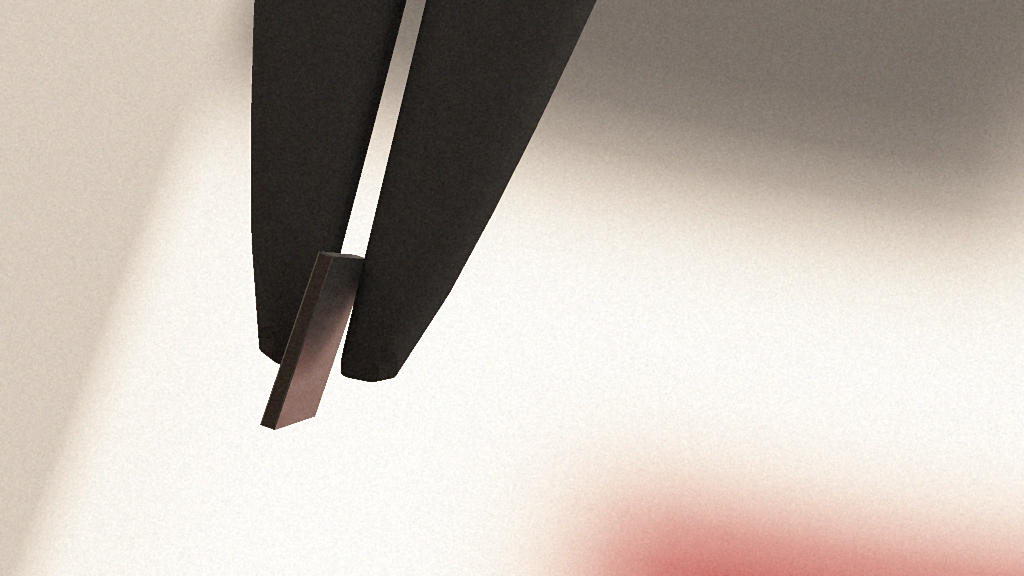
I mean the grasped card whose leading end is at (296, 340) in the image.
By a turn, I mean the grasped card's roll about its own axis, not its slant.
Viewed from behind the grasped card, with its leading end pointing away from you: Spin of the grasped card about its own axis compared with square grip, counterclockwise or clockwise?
counterclockwise
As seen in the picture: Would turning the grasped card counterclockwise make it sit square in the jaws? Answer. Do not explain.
yes
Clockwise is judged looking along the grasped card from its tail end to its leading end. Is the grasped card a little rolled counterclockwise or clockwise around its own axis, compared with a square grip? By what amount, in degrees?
counterclockwise, 8°
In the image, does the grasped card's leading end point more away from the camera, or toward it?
toward
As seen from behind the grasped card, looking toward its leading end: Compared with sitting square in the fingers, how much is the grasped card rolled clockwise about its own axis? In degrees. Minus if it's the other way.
-8
